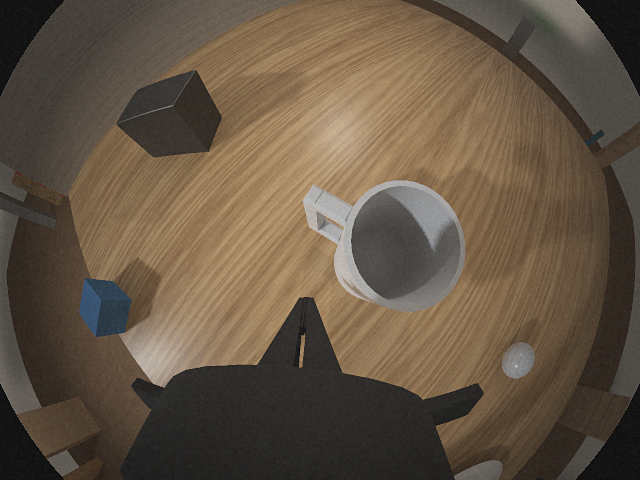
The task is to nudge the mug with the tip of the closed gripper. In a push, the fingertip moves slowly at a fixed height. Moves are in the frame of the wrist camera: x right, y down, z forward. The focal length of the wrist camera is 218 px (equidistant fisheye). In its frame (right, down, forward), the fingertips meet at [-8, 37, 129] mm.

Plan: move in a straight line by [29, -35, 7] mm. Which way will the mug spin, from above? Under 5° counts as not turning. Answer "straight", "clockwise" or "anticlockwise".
clockwise
